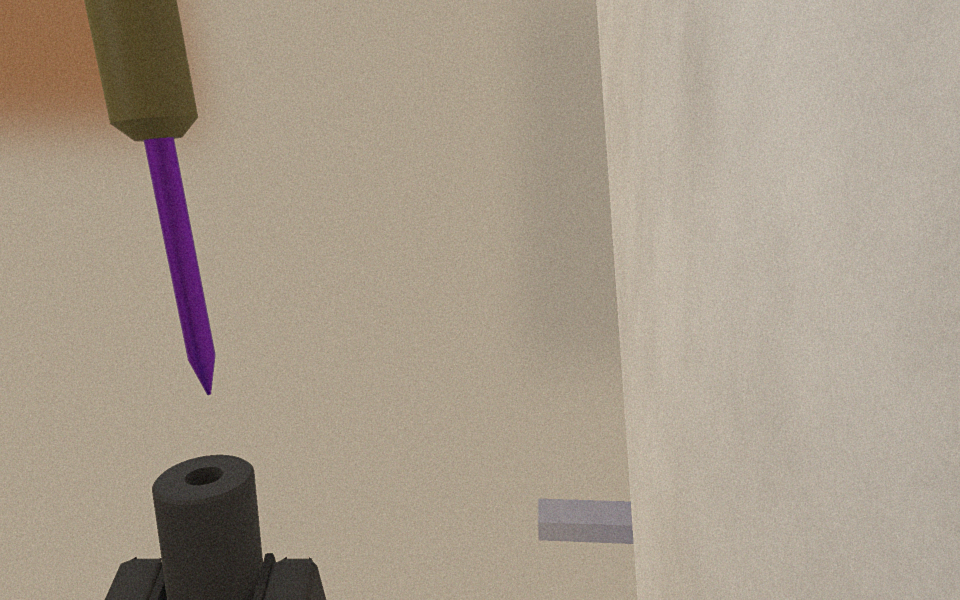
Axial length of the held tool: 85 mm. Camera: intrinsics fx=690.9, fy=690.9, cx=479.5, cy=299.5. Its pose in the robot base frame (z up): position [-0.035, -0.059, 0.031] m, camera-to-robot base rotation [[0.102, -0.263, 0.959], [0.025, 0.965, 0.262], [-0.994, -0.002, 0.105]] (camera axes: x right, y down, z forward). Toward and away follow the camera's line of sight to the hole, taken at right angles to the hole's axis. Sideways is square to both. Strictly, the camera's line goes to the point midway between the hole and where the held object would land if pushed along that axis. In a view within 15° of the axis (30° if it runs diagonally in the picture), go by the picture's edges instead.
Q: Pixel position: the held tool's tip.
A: [209, 394]
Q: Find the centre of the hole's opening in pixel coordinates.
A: [204, 476]
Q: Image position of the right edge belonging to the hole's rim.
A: [223, 472]
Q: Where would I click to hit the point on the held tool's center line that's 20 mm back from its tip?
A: [176, 229]
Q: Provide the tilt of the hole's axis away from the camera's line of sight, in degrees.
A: 62.6
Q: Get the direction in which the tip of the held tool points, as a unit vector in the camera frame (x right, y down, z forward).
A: [0.10, 0.97, 0.21]
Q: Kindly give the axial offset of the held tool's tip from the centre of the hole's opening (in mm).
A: 11.5
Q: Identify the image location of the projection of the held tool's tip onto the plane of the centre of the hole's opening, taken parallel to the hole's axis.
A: [218, 480]
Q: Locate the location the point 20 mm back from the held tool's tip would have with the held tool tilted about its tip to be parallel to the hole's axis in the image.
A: [190, 229]
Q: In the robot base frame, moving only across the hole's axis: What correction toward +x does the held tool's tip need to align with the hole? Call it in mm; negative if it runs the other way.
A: 0.8
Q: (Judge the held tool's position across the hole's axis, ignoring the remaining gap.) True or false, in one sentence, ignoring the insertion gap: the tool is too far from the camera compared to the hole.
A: False, it is not too far from the camera.
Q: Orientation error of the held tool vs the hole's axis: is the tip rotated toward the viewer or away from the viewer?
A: toward
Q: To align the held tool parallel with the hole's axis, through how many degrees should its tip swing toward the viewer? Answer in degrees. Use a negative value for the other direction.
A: -5.3
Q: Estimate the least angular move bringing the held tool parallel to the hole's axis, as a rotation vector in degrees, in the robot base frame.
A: [6, 0, -3]
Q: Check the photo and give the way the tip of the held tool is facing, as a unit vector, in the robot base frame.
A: [-0.05, 1.00, -0.08]
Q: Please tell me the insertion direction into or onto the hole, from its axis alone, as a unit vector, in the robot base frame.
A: [0.00, 1.00, 0.03]
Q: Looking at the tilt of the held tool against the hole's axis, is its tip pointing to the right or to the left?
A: right
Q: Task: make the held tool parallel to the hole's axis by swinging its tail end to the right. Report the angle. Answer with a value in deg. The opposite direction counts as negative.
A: 4.2
